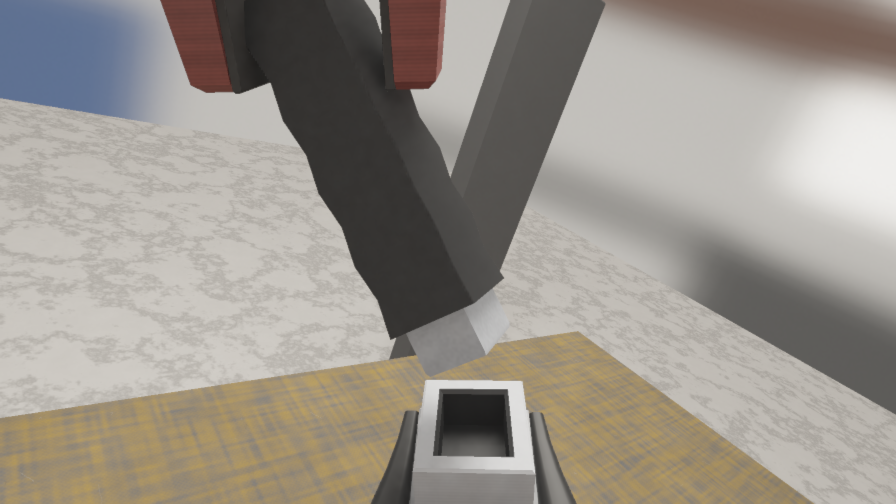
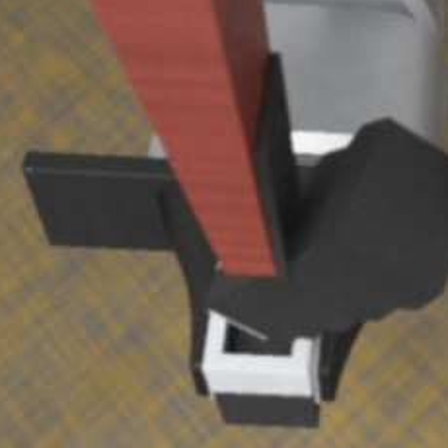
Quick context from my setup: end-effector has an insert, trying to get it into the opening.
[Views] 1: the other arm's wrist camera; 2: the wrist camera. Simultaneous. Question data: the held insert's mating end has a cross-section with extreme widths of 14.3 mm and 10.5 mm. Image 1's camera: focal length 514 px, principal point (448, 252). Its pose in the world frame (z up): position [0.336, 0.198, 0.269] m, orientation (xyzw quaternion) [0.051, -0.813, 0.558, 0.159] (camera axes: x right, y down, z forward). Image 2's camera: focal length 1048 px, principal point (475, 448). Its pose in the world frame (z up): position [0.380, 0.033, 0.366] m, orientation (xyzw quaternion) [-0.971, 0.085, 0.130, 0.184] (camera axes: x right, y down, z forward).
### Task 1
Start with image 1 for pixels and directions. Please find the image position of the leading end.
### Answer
(471, 350)

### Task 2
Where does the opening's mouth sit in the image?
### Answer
(473, 419)

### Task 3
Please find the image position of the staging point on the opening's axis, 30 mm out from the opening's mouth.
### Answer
(473, 254)

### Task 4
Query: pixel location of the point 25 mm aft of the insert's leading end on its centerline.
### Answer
(403, 211)

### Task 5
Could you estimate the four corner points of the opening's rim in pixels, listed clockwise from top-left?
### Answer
(442, 390), (504, 391), (509, 454), (437, 452)

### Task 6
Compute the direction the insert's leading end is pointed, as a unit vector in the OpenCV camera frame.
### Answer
[0.44, 0.90, -0.01]

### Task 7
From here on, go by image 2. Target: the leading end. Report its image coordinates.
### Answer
(252, 287)

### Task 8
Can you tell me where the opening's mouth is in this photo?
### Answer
(261, 315)

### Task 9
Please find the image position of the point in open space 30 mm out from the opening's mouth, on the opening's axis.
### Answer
(235, 213)

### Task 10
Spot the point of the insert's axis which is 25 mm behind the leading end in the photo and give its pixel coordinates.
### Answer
(301, 262)

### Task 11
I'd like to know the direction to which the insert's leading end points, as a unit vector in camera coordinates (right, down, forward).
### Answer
[-0.48, 0.01, 0.88]

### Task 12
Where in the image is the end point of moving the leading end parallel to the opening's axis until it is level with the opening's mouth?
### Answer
(262, 325)

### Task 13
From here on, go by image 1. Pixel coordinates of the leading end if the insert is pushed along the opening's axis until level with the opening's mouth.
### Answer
(472, 412)

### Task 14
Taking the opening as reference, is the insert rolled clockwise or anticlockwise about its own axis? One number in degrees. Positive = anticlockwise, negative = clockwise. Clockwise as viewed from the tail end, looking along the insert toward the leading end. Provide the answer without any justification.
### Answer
-15

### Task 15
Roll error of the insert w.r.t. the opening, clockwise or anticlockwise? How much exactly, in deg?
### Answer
15° clockwise

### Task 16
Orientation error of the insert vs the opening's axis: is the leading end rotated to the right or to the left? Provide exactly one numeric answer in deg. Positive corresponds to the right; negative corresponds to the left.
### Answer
+26

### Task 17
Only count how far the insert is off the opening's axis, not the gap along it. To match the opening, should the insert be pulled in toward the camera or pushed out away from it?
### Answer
Pulled in

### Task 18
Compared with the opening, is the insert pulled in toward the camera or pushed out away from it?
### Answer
Pushed out

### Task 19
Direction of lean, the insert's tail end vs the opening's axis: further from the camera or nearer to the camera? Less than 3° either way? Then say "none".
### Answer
further

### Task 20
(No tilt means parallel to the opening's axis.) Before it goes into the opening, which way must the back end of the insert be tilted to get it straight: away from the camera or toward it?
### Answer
The back end must be tilted 22° toward the camera.

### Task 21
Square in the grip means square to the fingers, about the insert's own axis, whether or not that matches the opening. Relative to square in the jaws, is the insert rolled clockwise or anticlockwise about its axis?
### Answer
clockwise

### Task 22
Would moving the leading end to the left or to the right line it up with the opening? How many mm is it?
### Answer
0.3 mm right

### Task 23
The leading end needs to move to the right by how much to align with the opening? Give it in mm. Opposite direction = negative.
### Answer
+0.3
